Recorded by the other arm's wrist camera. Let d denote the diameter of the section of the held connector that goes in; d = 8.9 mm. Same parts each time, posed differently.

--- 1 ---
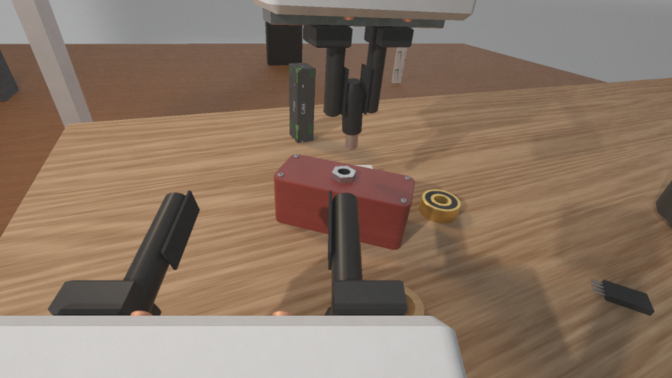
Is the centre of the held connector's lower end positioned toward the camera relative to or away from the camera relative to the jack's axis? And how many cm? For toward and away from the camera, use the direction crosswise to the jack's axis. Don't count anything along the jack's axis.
0.38 cm away

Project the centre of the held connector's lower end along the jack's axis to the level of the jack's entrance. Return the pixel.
(349, 169)

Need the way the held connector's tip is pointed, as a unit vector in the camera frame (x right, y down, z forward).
[0.01, 0.75, 0.67]

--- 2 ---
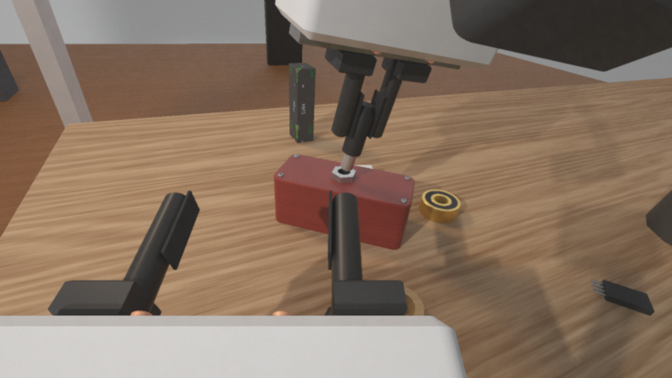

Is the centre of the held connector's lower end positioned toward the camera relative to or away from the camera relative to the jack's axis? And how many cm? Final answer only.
0.59 cm toward

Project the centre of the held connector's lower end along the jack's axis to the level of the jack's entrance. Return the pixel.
(345, 175)

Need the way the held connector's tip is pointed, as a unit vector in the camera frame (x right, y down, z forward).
[-0.24, 0.79, 0.57]

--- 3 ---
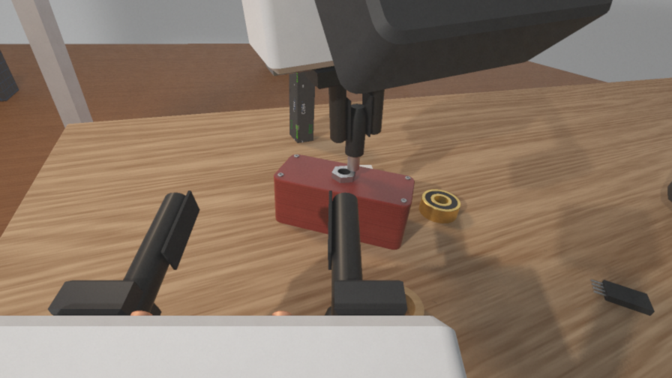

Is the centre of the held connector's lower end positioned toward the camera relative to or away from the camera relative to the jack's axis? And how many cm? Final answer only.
0.26 cm away

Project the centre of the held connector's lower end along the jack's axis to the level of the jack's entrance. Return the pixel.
(353, 170)

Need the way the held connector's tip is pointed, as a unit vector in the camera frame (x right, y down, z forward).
[-0.03, 0.81, 0.58]
